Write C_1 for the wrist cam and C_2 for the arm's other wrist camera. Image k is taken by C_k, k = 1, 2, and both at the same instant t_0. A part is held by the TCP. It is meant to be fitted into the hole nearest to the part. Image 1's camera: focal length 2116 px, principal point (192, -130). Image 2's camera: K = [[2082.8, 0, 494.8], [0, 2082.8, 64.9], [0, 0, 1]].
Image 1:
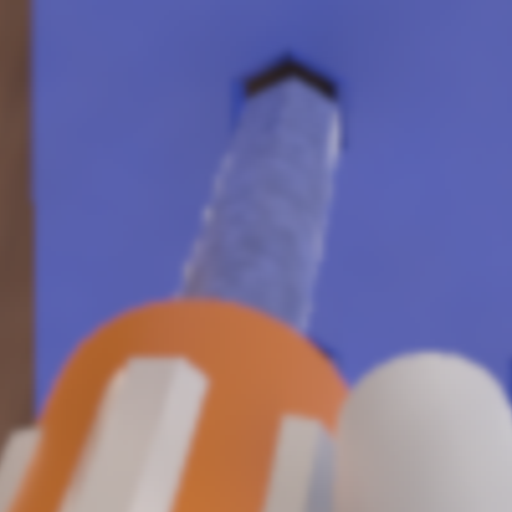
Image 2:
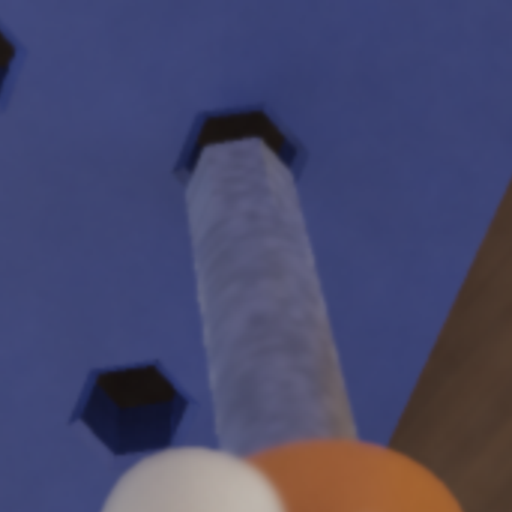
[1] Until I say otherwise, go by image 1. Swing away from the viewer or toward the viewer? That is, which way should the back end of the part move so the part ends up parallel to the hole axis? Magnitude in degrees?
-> away, 1.5°

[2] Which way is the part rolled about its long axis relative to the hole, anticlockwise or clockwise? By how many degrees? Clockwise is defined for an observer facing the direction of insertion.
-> 0.0°

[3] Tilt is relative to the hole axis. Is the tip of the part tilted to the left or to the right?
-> The tip is tilted to the right.

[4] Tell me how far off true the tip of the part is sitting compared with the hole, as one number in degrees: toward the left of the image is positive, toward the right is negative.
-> -5.6°

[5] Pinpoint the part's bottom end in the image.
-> (292, 126)

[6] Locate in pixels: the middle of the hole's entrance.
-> (289, 113)

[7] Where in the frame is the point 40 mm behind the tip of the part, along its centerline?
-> (201, 452)

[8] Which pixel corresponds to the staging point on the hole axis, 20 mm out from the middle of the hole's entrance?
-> (290, 252)

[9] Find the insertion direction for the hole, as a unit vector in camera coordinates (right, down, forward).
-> [0.04, -0.26, 0.97]

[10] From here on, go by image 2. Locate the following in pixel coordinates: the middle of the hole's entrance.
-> (241, 163)

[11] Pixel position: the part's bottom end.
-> (238, 180)

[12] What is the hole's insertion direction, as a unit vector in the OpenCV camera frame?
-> [-0.11, -0.33, 0.94]

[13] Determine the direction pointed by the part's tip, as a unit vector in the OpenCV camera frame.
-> [-0.19, -0.38, 0.90]

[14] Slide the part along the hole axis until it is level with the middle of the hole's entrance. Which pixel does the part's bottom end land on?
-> (238, 164)

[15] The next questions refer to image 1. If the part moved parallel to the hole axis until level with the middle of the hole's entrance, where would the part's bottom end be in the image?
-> (291, 110)
